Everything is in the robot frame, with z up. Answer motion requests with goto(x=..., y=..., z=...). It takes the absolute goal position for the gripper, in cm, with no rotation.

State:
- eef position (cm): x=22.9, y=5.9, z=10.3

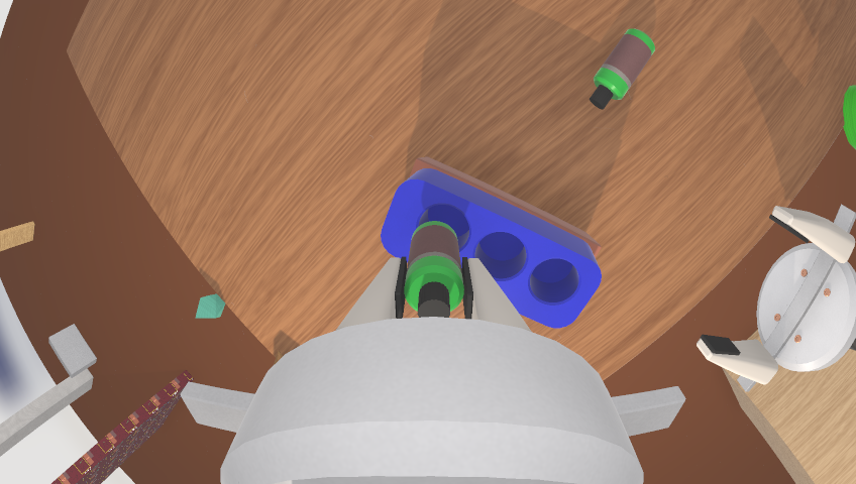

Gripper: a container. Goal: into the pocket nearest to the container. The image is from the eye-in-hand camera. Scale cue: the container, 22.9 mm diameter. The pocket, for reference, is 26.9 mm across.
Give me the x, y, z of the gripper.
x=22.9, y=5.9, z=10.3
